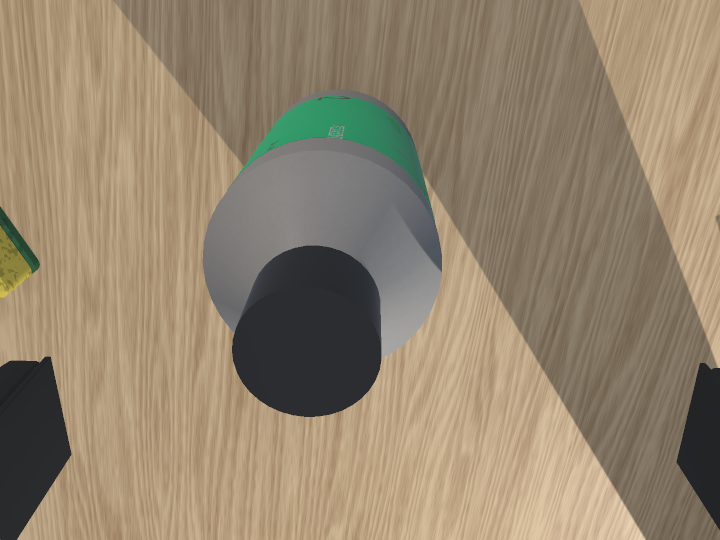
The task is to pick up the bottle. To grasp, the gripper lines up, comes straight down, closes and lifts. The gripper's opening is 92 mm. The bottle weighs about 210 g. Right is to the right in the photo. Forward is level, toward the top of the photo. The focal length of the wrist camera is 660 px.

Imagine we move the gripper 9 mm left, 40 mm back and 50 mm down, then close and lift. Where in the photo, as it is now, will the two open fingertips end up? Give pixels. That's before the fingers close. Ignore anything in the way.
(144, 423) and (525, 427)

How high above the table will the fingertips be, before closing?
111 mm

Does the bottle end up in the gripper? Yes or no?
No
